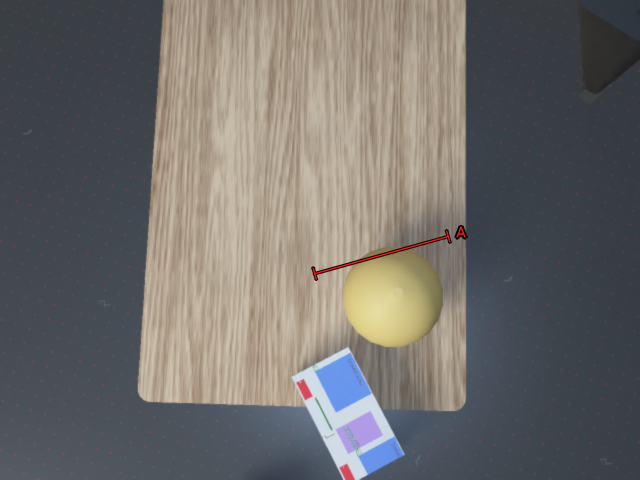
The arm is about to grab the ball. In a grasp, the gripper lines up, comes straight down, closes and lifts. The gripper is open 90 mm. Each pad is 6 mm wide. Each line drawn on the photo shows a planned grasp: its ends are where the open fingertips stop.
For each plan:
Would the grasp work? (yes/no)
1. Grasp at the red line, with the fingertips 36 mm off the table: no
